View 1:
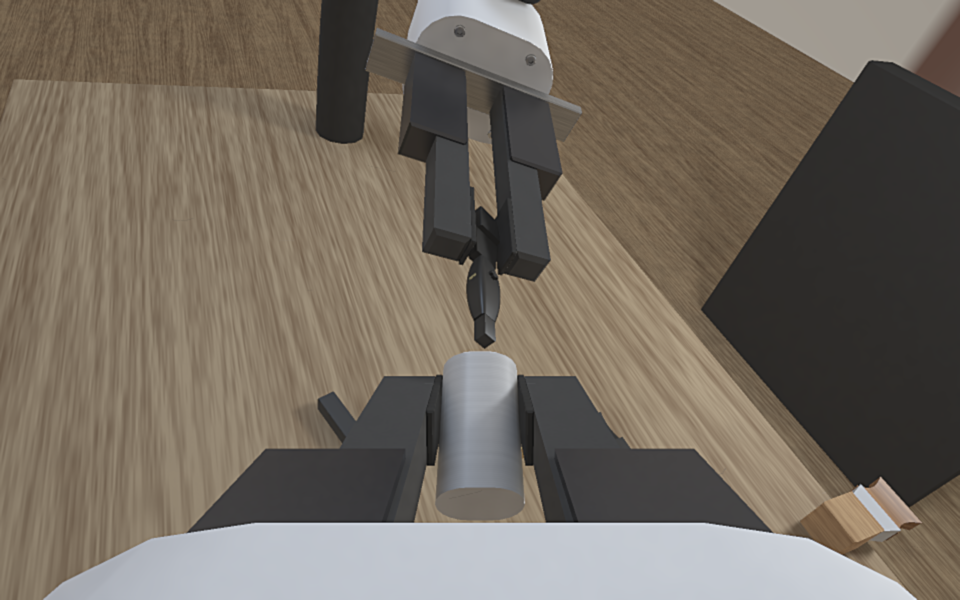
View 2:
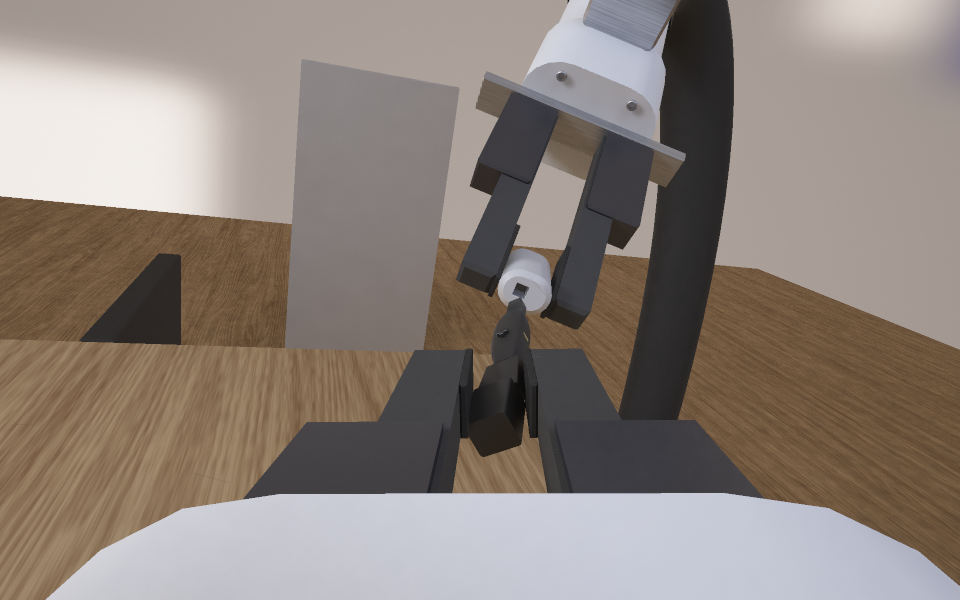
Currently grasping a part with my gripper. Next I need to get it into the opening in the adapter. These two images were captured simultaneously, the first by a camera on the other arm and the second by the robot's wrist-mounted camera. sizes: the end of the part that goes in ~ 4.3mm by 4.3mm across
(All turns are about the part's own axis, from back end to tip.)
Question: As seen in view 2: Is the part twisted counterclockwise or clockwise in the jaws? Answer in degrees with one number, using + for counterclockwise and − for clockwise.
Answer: 26
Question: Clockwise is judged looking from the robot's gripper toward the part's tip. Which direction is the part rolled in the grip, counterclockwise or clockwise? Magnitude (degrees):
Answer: Counterclockwise, 26°
